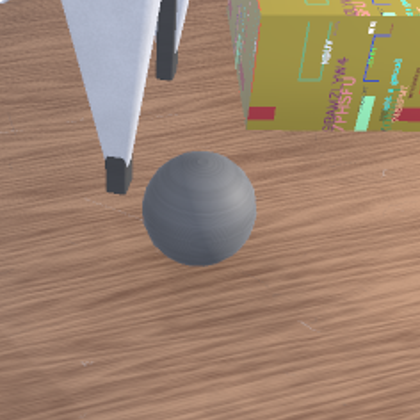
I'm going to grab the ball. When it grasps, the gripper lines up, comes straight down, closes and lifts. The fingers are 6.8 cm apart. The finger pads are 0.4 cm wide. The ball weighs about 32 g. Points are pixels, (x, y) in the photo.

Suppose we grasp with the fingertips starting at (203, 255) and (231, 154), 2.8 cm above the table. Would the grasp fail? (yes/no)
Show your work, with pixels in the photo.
Way in: clear.
The fingers overlap it by 1.8 cm from their tips.
Width at the pads: 4.4 cm
Once gripped, the pads press on it about 15° from head-on.
Weight: about 32 g
Center of mass: (199, 209), 0.7 cm horizontally from the middle of where it's gripped
The pads can hold that.
Answer: no
